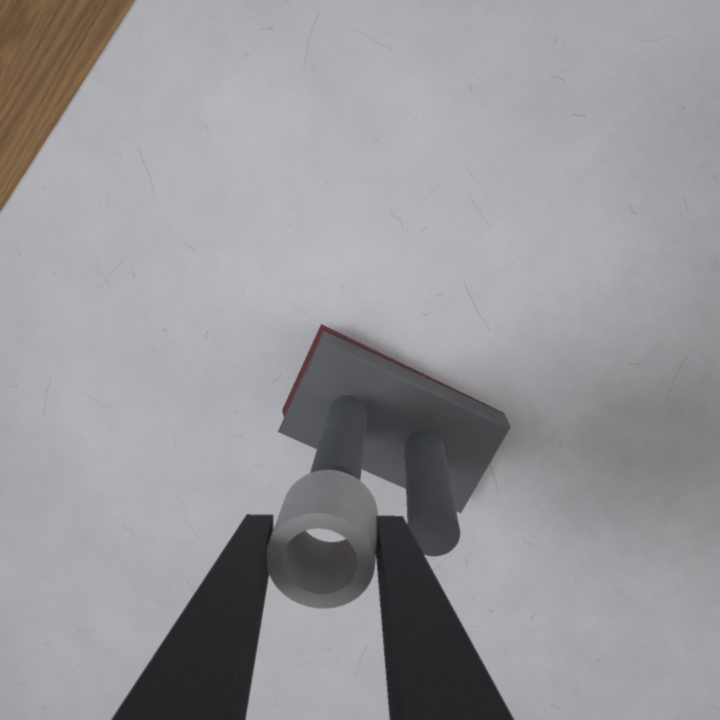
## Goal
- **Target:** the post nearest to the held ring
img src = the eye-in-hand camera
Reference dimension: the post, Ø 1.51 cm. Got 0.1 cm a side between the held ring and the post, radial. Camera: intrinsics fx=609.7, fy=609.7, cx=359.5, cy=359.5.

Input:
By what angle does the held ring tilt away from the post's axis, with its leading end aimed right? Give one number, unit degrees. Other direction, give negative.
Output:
+0.4
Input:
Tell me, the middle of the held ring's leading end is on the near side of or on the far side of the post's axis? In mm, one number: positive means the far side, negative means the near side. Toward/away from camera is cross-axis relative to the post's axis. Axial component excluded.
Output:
-0.8
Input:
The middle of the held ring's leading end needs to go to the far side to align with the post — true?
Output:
Yes
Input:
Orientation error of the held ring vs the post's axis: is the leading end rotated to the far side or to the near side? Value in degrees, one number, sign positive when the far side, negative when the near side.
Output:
0.0
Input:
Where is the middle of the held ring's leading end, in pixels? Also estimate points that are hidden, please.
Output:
[330, 513]
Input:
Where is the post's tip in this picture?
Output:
[332, 488]
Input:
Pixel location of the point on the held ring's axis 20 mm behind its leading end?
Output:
[321, 557]
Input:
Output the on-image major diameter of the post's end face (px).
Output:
53 px
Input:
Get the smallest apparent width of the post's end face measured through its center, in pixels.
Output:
47 px
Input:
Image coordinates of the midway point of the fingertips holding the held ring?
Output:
[324, 530]
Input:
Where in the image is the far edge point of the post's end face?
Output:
[328, 512]
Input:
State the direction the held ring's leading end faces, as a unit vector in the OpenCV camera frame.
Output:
[0.06, -0.27, 0.96]
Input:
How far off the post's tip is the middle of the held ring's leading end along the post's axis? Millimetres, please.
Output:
14.6 mm
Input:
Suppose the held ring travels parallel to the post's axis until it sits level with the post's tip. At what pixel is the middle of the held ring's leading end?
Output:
[335, 486]
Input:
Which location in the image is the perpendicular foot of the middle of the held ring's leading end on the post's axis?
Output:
[327, 515]
